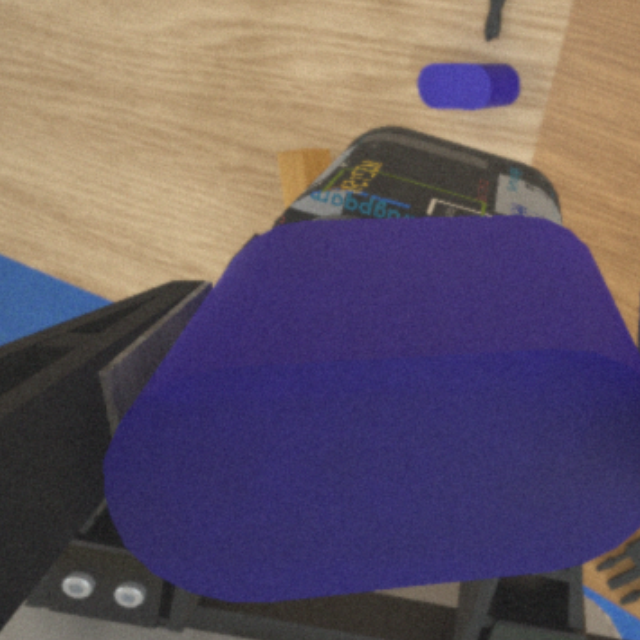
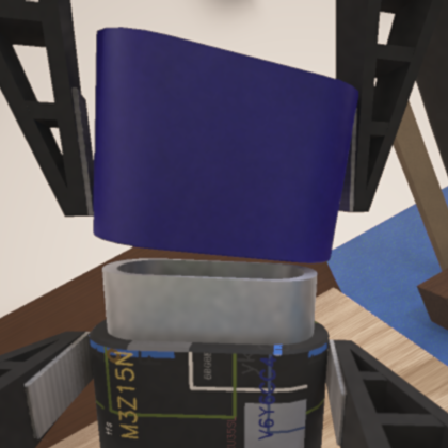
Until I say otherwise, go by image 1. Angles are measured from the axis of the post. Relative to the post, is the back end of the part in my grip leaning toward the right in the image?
Yes

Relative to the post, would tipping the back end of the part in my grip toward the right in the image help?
No

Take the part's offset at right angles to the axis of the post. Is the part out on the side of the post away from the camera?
No

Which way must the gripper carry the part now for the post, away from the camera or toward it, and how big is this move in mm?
Away from the camera, 5.5 mm.

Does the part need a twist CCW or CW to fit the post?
It needs a 16° twist CW.

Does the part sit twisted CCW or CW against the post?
It sits twisted 16° CCW.
